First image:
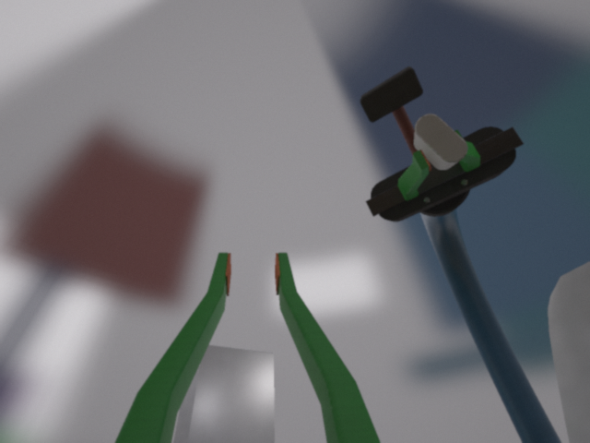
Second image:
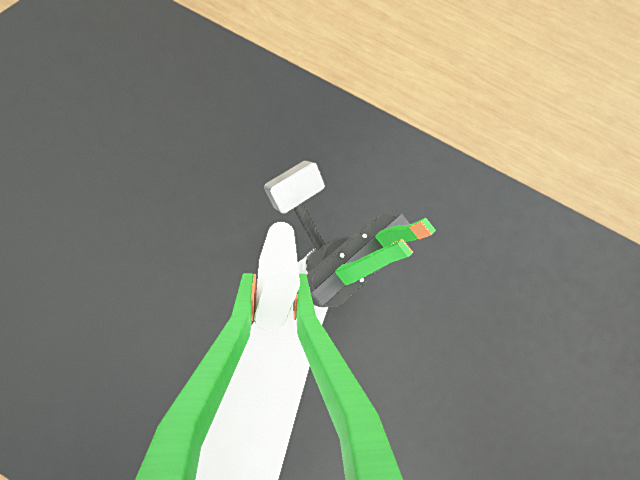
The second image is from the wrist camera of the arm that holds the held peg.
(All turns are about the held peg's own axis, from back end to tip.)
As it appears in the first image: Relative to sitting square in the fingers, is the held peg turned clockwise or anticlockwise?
anticlockwise
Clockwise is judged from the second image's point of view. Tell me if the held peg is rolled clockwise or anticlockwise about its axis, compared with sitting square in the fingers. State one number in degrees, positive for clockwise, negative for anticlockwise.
16
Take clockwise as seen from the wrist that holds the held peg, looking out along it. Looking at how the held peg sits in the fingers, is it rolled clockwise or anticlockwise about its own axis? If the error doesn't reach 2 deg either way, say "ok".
clockwise
